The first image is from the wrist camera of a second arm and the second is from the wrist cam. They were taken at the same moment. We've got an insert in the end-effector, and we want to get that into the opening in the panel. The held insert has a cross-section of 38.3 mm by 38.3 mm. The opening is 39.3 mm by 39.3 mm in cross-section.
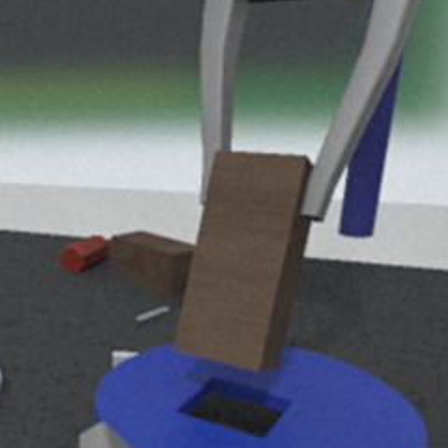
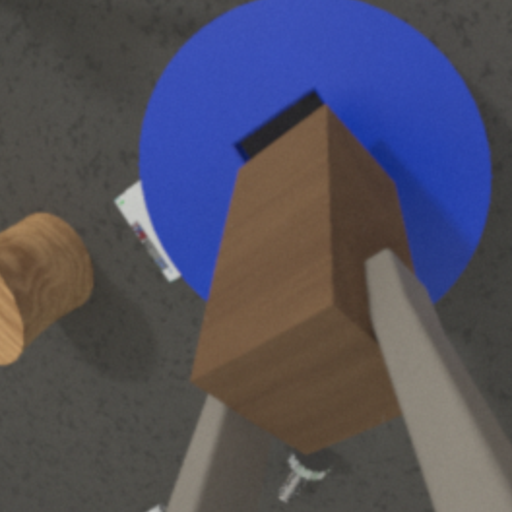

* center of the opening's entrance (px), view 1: (235, 404)
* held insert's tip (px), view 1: (227, 359)
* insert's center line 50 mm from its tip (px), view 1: (250, 251)
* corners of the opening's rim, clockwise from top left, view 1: (176, 410), (212, 376), (292, 398), (263, 437)
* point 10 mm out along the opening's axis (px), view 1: (237, 384)
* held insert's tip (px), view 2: (317, 176)
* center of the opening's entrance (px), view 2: (301, 161)
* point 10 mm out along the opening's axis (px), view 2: (294, 167)
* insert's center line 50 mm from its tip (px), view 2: (317, 272)
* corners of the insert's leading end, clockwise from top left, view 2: (238, 169), (326, 103), (395, 183), (309, 238)
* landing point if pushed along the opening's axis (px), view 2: (327, 164)
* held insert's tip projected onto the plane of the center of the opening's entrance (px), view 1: (224, 394)
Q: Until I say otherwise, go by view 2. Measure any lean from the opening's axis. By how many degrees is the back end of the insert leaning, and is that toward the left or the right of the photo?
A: 11°, toward the right.
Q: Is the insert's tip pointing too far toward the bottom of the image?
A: No
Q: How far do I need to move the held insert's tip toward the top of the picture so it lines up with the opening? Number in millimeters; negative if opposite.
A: 0.7
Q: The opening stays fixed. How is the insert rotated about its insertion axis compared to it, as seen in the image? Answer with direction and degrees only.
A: counterclockwise 3 degrees
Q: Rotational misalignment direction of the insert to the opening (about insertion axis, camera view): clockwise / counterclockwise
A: counterclockwise
